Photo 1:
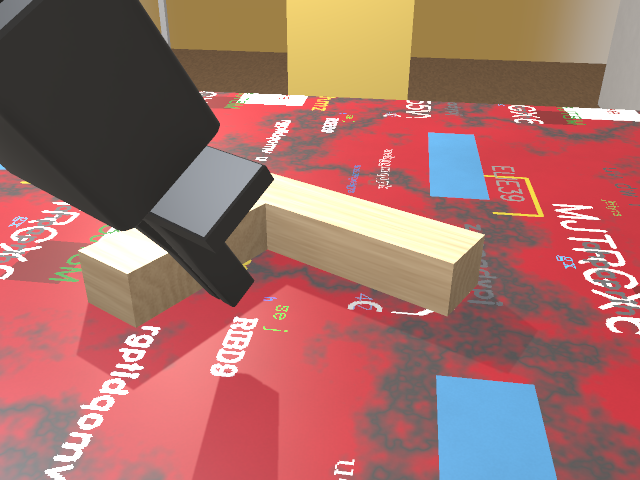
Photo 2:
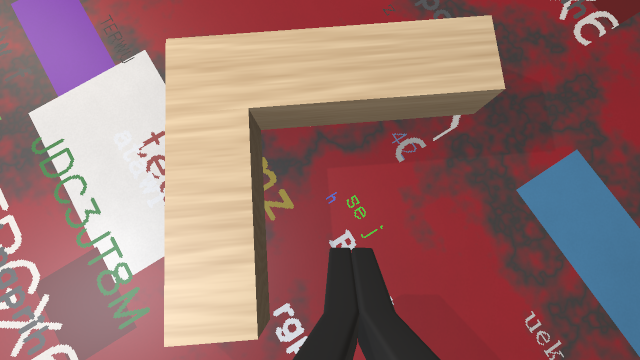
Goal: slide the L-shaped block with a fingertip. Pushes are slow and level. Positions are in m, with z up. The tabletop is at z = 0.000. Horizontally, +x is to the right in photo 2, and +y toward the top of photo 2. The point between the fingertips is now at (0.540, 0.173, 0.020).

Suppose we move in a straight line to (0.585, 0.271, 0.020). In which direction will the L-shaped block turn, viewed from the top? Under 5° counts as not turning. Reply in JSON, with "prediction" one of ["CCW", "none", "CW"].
{"prediction": "CCW"}

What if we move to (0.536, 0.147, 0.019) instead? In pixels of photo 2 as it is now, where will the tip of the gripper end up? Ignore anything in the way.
(340, 346)

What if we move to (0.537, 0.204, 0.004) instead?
(337, 181)

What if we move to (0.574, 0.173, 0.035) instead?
(471, 267)

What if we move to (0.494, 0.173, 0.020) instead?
(213, 263)

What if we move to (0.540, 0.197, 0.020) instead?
(349, 193)
